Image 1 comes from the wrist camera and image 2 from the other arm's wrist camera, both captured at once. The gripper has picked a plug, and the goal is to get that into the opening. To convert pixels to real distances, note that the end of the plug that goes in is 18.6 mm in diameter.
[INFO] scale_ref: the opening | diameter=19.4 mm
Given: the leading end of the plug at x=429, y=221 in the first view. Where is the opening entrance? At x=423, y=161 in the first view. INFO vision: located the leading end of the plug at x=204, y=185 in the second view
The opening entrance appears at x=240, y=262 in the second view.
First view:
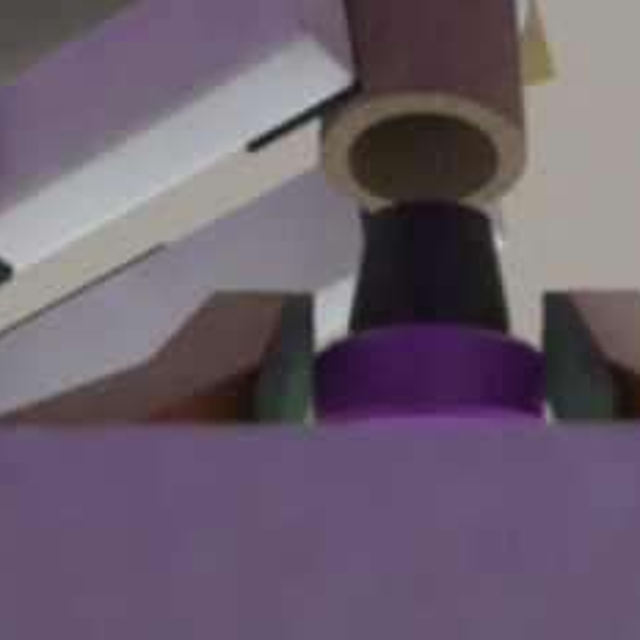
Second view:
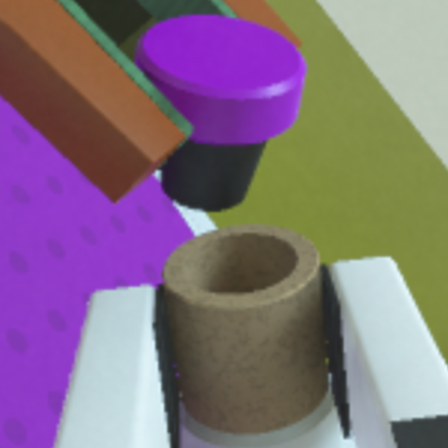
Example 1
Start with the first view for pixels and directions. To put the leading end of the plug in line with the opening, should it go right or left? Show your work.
Leading end at x=429, y=221, opening at x=423, y=161
Gap along the axis ≈ 13.3 mm
Pushed straight in, it lands at x=428, y=133
Its miss has a component of 5.9 px right
Scale that way ≈ 8.0 px/mm
Offset = 5.9 / 8.0 = 0.7 mm
So: Left

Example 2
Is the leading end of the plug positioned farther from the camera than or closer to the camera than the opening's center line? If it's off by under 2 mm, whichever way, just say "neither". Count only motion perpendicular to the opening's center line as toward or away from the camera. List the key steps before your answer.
The first view: leading end at x=429, y=221, opening at x=423, y=161
The second view: leading end at x=204, y=185, opening at x=240, y=262
Let g be the gap along the axis, d the offset away from the first view's camera, and s the offset to the right in the first view
s ≈ 0.7 mm
In the first view it looks 7.0 mm out along the axis: 0.79 g + 0.61 d = 7.0
In the second view it looks 13.2 mm out along the axis: 0.86 g - 0.26 d + 0.44 s = 13.2
Solving: g = 13.3 mm, d = -5.7 mm
So: Closer

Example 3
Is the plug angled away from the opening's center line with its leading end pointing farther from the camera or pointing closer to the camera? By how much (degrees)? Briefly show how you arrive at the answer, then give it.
If it were straight, the plug would be seen about 55° from end-on
It's seen about 70° from end-on
Its rear end leans 70 - 55 = 15° farther from the camera, so its leading end points closer to the camera
So: Closer, 15 deg

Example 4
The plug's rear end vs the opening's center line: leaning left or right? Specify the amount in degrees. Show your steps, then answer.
Leading end at x=429, y=221
20 mm back along its center line: x=429, y=390
If it were straight, that would be at x=431, y=373
The difference has a component of 2.7 px left
At about 9.07 px/mm, that's 2.7 / 9.07 = 0.3 mm
Its rear end leans asin(0.3 / 20) = 1° that way, so its leading end points right
So: Left, 1 deg
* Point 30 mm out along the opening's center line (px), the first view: x=425, y=371
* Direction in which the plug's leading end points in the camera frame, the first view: [0.00, -0.95, 0.31]
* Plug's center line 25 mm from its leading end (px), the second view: x=222, y=51
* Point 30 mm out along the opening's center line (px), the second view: x=221, y=96
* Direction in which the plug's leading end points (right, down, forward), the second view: [-0.15, 0.84, 0.53]
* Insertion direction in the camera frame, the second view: [0.09, 0.90, 0.42]
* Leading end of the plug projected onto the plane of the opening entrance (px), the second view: x=212, y=255

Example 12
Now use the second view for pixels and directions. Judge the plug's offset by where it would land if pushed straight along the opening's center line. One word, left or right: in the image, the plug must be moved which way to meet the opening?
right

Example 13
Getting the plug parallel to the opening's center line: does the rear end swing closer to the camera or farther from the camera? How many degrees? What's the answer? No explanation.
Farther, 9 deg

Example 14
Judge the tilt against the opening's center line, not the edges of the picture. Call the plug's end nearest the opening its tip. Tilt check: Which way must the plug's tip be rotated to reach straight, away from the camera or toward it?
The tip must be rotated 9° toward the camera.
